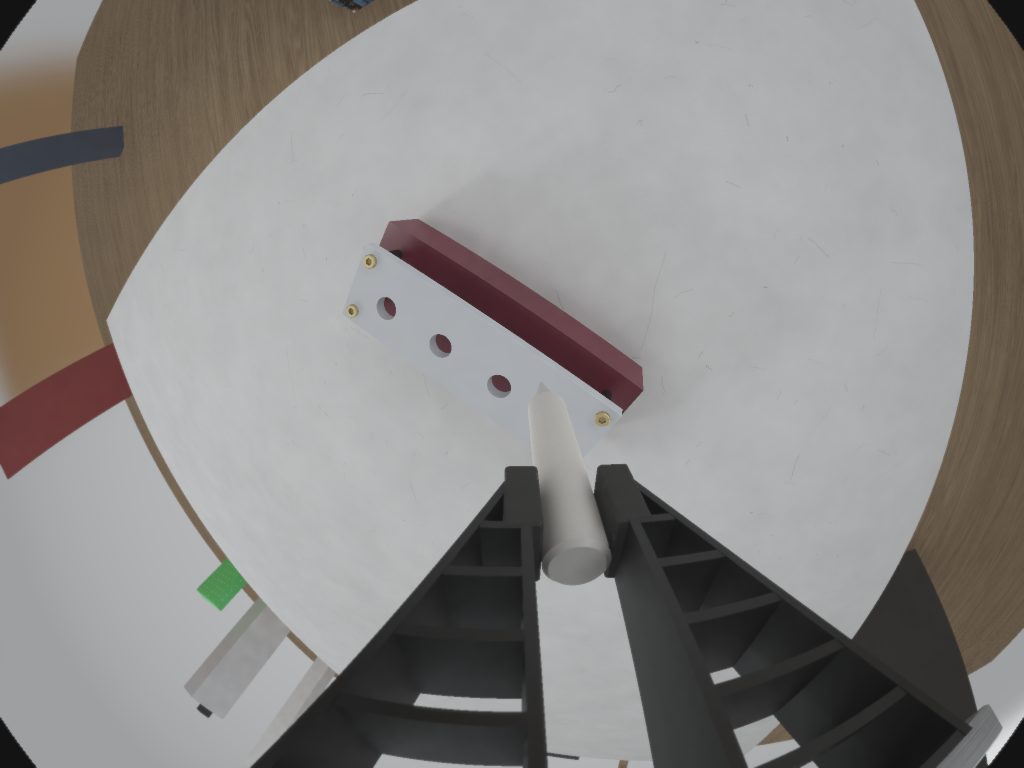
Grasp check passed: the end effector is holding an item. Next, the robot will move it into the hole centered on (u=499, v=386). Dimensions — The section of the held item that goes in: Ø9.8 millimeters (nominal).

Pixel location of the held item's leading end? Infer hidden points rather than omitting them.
(541, 384)

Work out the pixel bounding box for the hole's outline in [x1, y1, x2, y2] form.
[487, 374, 511, 397]

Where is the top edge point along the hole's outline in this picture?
(498, 374)

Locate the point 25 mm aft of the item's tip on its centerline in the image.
(547, 412)

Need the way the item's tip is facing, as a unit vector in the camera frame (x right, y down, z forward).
[0.00, -0.35, 0.94]

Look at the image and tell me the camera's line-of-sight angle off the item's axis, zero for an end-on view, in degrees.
20.8

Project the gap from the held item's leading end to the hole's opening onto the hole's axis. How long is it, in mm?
9.9 mm

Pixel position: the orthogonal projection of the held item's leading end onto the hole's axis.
(490, 397)

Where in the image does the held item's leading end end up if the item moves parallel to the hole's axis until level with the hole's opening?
(547, 373)

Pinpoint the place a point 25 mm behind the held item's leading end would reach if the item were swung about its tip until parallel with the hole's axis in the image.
(523, 418)

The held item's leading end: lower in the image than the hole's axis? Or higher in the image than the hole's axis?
Higher

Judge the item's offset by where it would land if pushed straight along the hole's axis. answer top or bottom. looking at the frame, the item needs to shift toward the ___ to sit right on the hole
bottom

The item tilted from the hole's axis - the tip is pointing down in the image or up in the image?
Down

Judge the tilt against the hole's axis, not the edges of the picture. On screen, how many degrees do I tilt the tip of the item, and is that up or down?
5.4°, up

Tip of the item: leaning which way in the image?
Left

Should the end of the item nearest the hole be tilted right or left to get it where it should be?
right
